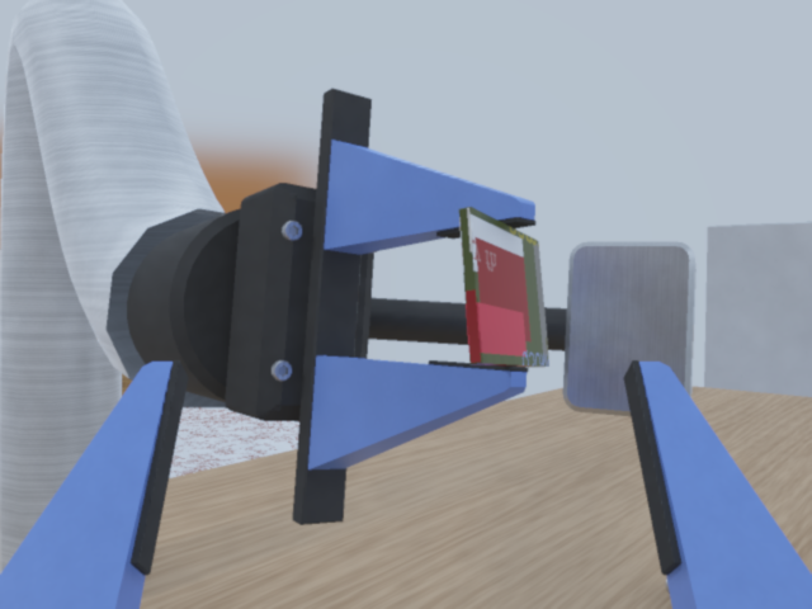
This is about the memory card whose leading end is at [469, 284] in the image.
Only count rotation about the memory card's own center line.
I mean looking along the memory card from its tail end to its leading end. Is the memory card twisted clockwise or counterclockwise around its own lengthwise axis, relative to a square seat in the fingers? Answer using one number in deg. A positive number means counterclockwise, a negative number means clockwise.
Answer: -8
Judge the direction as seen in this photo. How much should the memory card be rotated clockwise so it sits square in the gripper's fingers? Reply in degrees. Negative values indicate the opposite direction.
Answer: 8
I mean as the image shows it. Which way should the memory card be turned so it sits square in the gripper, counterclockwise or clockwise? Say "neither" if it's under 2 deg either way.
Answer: clockwise
